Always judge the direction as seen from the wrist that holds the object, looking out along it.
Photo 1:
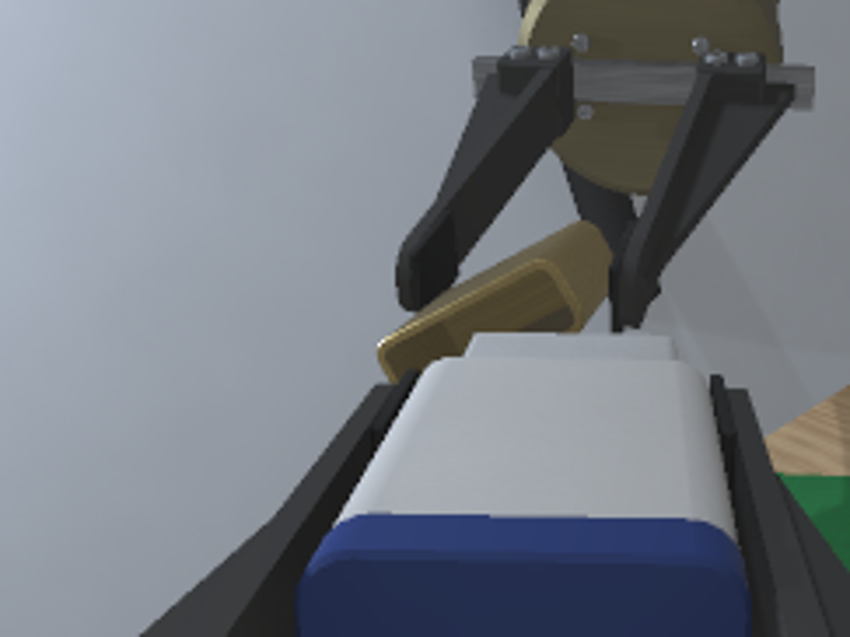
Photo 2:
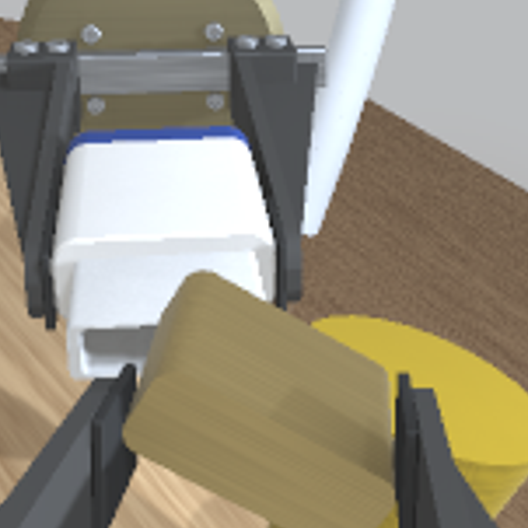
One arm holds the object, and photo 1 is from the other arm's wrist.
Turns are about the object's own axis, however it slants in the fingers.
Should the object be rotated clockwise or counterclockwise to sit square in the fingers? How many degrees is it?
counterclockwise, 31 deg
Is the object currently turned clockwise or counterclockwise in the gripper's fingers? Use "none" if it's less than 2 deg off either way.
clockwise
